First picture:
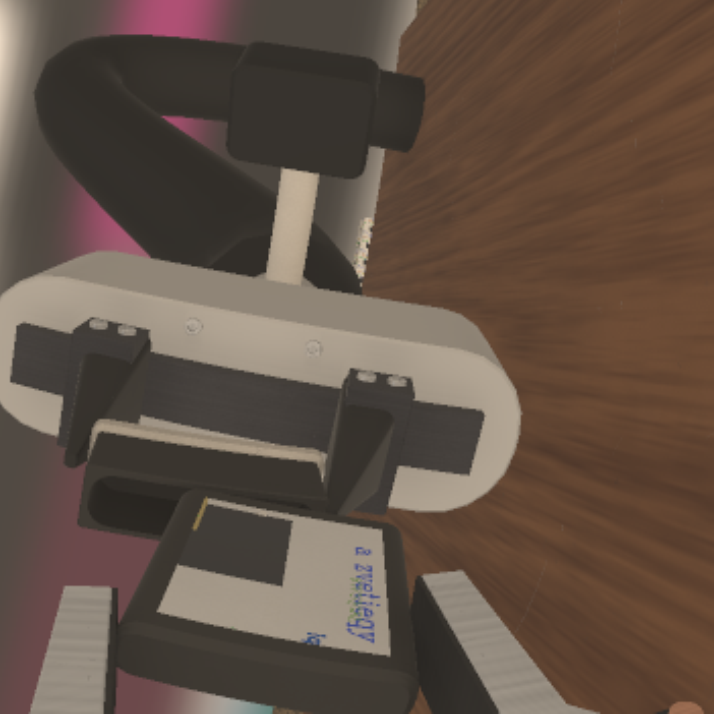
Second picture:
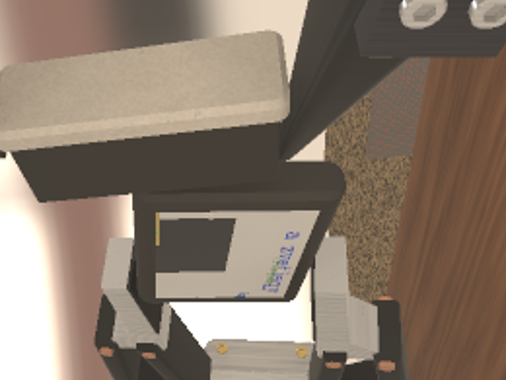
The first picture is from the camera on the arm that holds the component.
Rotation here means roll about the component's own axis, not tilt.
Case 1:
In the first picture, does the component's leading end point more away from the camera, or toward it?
away
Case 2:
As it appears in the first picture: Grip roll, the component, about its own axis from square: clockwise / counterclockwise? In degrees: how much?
8° clockwise
